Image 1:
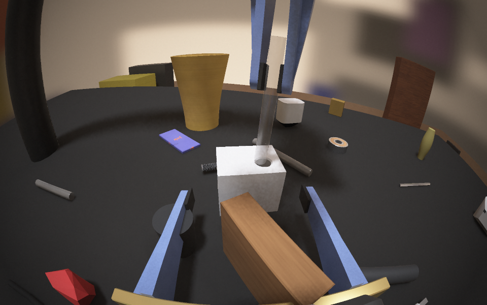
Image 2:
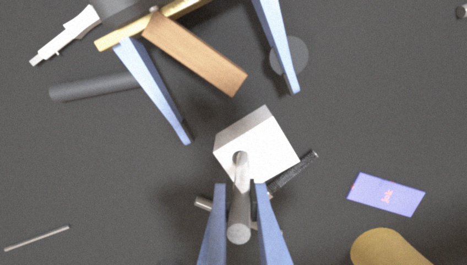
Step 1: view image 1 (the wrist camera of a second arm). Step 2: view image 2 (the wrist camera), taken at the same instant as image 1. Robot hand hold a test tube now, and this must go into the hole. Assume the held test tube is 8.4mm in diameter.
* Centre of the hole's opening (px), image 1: [263, 161]
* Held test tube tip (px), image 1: [259, 161]
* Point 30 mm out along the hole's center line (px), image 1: [267, 122]
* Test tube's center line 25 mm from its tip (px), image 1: [265, 130]
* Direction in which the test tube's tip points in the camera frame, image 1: [-0.08, 0.80, 0.59]
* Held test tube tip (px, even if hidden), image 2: [243, 156]
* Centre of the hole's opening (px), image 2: [239, 158]
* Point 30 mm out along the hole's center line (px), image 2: [241, 179]
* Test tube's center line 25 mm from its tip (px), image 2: [242, 171]
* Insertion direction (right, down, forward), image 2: [-0.01, -0.30, 0.95]
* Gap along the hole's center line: 0.9 mm
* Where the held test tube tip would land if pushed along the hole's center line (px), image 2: [243, 156]
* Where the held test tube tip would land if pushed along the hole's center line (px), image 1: [259, 162]
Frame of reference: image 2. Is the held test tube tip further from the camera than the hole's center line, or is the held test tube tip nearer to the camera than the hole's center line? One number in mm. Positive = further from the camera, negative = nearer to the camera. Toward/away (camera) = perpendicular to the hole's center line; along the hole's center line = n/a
-1.7
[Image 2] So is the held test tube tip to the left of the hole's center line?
No
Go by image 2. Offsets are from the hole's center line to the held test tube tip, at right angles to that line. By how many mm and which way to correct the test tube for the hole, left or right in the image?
2.4 mm left
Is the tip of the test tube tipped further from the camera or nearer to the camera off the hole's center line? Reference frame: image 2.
Further
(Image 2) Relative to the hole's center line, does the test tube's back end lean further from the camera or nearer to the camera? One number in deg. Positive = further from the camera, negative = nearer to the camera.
-3.7
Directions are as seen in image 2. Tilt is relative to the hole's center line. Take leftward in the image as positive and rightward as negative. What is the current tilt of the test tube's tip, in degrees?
-3.6°
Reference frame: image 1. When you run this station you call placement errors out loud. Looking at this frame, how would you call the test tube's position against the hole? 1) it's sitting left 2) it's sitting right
1
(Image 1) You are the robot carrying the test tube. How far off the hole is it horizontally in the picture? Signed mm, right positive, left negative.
-2.6 mm
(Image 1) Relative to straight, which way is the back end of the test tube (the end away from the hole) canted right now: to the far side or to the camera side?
Camera side
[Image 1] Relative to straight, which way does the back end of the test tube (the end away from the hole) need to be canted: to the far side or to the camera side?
Far side
